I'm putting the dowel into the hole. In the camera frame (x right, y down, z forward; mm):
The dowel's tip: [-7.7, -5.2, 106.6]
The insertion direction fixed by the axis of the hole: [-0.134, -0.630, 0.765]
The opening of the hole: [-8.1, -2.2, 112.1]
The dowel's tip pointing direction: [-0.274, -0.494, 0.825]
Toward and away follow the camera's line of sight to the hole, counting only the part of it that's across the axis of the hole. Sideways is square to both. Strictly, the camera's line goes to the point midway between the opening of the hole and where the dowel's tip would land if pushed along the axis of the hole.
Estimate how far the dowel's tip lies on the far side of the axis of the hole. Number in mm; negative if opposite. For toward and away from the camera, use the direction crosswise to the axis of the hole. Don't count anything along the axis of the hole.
-5.8
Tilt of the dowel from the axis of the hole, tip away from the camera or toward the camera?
Away
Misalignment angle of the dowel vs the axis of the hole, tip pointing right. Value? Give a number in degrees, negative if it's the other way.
-9
